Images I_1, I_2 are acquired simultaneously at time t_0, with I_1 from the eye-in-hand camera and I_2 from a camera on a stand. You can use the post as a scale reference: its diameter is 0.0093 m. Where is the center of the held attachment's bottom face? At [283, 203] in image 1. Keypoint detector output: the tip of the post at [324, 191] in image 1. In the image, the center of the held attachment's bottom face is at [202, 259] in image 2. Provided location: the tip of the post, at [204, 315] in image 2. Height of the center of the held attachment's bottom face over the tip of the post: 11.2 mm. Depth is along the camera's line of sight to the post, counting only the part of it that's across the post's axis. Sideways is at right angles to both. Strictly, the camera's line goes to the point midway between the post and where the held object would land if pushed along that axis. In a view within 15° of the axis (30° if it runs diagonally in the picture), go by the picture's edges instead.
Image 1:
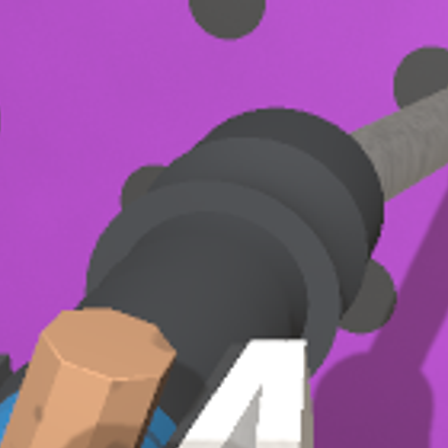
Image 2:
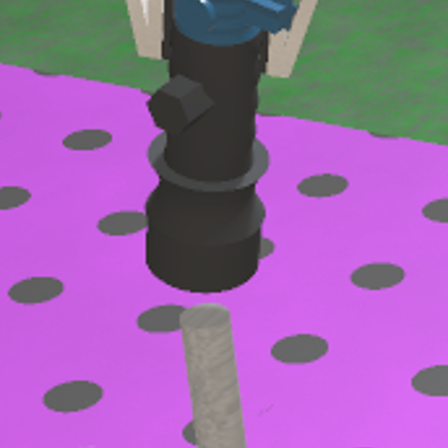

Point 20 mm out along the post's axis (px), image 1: [237, 237]
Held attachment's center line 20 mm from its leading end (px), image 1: [225, 283]
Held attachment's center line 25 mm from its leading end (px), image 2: [209, 148]
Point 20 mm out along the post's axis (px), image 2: [192, 221]
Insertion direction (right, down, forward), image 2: [0.02, 0.86, 0.51]
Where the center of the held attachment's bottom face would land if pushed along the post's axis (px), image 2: [209, 312]
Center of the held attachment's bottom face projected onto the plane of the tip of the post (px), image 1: [328, 180]
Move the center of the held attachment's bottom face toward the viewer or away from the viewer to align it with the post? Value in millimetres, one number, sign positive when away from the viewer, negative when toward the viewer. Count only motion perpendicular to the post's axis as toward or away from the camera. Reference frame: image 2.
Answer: -1.1
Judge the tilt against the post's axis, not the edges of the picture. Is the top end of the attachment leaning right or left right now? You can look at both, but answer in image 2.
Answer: Right
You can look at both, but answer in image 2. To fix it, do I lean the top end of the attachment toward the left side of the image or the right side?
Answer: Left side
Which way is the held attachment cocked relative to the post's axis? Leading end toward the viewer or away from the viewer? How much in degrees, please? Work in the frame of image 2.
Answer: 9 degrees away
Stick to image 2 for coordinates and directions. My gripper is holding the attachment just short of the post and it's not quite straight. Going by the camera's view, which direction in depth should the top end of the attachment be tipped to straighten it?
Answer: Away from the camera
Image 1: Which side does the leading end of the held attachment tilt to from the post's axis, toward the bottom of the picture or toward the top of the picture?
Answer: Up
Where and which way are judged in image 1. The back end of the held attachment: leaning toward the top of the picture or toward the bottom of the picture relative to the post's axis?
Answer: Down
